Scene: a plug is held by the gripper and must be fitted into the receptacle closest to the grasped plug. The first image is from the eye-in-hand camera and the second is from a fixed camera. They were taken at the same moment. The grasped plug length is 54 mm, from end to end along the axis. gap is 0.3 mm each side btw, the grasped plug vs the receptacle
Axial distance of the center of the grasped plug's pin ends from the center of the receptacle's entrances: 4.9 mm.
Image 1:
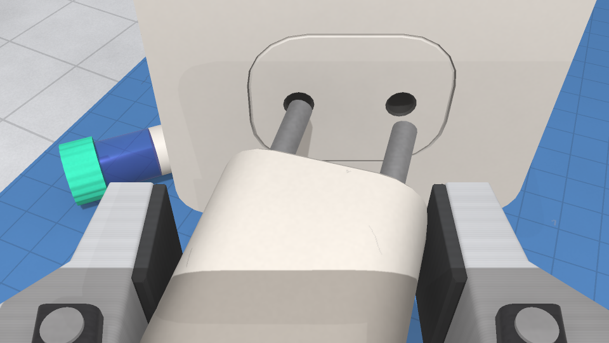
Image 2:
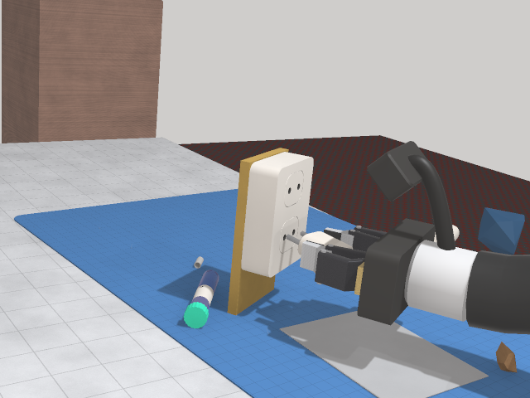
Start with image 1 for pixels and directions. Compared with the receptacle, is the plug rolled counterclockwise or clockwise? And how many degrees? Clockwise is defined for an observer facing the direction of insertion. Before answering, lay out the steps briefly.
Across its tip, its midline runs from (290, 104) to (417, 130)
Matched to the receptacle, that would run from (290, 104) to (417, 130)
So it's rolled about 0°
Final answer: 0 degrees
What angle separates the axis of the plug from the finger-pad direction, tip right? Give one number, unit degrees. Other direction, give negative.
+17
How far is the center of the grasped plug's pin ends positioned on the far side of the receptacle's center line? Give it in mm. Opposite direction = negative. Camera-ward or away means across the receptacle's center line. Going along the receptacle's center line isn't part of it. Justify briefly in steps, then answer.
Image 1: tip at (352, 117), receptacle at (349, 104)
Image 2: tip at (294, 234), receptacle at (289, 234)
Let g be the gap along the axis, d the offset away from image 1's camera, and s the offset to the right in image 1
s ≈ 0.3 mm
In image 1 it looks 2.3 mm out along the axis: 0.64 g + 0.77 d = 2.3
In image 2 it looks 4.5 mm out along the axis: 0.93 g + 0.17 d + 0.33 s = 4.5
Solving: g = 4.9 mm, d = -1.1 mm
Final answer: -1.1
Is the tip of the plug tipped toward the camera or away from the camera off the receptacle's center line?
Toward
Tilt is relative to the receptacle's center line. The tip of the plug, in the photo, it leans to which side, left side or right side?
right
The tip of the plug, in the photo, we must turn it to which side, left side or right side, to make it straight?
left
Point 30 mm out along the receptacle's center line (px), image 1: (361, 231)
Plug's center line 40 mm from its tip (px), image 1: (284, 318)
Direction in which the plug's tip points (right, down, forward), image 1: [0.29, -0.75, 0.60]
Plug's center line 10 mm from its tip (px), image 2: (302, 238)
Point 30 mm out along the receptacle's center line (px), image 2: (320, 242)
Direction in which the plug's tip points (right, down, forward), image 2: [-0.71, -0.34, 0.62]
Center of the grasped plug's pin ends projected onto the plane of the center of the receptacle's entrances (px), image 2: (289, 233)
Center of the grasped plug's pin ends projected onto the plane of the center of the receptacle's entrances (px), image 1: (350, 99)
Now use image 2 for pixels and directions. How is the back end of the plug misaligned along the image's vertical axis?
Tilted down
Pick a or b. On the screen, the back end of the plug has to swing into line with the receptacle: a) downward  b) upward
b
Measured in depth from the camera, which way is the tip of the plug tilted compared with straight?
Away from the camera
